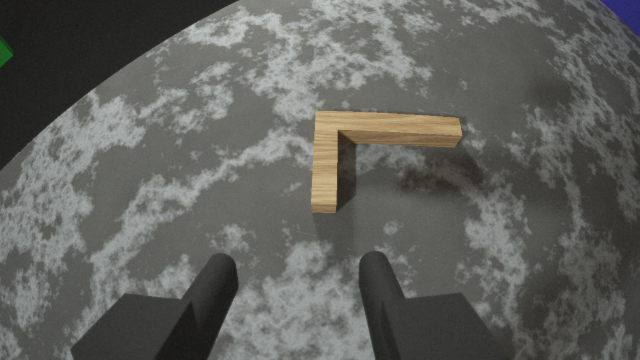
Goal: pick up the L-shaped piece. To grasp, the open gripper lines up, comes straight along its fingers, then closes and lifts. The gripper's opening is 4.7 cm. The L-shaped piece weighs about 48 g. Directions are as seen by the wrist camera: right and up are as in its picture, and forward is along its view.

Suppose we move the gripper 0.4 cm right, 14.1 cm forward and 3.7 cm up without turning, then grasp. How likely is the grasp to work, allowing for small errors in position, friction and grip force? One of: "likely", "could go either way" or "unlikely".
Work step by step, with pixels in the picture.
Open fingertips: [284, 180] and [343, 178]
Their height above the table: 1.3 cm
Way in: clear.
The fingers overlap it by 1.7 cm from their tips.
Width at the pads: 2.0 cm
Once gripped, the pads press on it about 5° from head-on.
Weight: about 48 g
Center of mass: [368, 142]
The pads can hold that.
Answer: likely

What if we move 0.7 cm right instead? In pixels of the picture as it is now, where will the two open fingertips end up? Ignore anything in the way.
[254, 274] and [375, 271]

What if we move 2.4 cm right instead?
[297, 275] and [416, 270]

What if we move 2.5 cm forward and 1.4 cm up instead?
[250, 229] and [352, 227]

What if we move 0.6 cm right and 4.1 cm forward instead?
[268, 252] and [360, 250]

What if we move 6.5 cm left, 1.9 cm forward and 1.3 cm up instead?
[123, 228] and [209, 230]

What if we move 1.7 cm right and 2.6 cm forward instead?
[287, 259] and [387, 256]

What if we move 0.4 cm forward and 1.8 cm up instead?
[239, 226] and [357, 224]
